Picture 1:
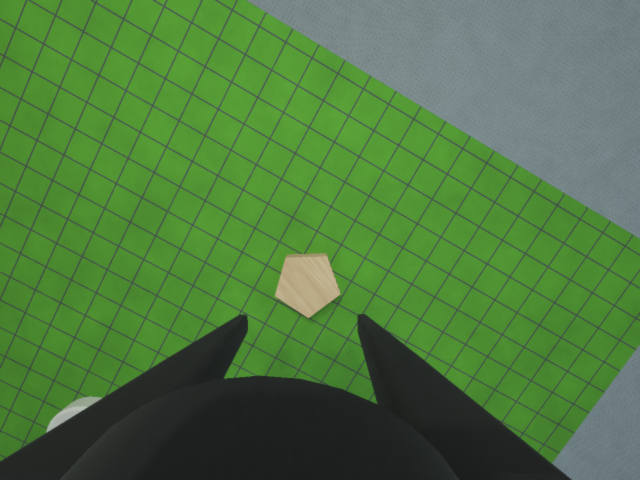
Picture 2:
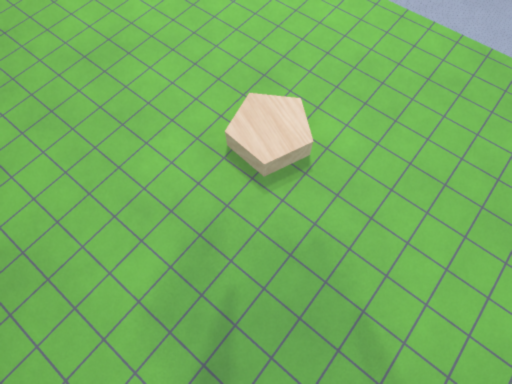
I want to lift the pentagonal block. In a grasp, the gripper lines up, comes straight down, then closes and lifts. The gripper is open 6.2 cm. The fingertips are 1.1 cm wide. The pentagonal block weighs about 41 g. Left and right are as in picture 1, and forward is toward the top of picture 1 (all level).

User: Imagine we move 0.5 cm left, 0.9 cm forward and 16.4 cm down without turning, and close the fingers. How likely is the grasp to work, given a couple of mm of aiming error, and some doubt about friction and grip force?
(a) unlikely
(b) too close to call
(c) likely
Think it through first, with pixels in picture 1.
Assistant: Open fingertips: [278, 255] and [334, 255]
Their height above the table: 0.5 cm
Way in: clear.
The fingers overlap it by 1.5 cm from their tips.
Width at the pads: 4.7 cm
Once gripped, the pads press on it about 20° from head-on.
Weight: about 41 g
Center of mass: [307, 282], 2.9 cm horizontally from the middle of where it's gripped
The pads can hold that.
Answer: c
